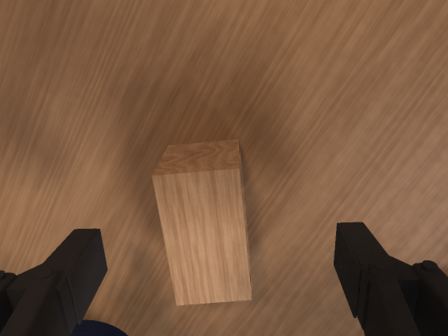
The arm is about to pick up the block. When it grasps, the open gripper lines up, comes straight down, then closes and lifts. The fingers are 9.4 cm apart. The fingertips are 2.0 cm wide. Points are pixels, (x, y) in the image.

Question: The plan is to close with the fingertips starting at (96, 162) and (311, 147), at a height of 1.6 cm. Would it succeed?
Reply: Yes
